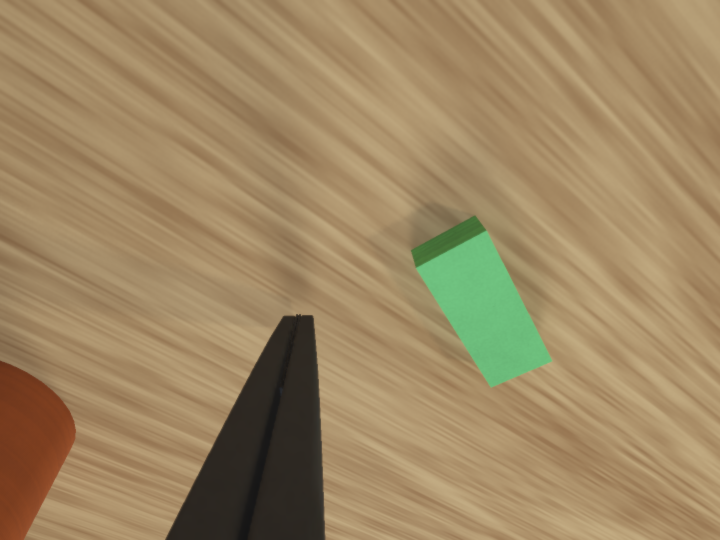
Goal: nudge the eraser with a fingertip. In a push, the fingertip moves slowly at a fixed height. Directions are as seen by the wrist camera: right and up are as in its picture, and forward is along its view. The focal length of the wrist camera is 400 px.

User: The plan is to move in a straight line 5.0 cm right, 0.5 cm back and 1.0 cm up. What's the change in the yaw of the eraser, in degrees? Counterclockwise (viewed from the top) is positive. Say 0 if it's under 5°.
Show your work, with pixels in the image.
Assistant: The push goes from (300, 327) to (468, 296).
In the image, it goes mostly right.
The center of mass is at (483, 307).
The push's line passes above the center of mass.
Pushing right, above the center of mass, turns it clockwise.
Answer: -26

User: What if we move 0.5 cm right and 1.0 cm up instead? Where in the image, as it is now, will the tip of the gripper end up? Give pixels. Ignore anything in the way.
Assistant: (318, 294)

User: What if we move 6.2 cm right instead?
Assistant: (504, 327)

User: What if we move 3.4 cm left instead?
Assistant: (188, 327)
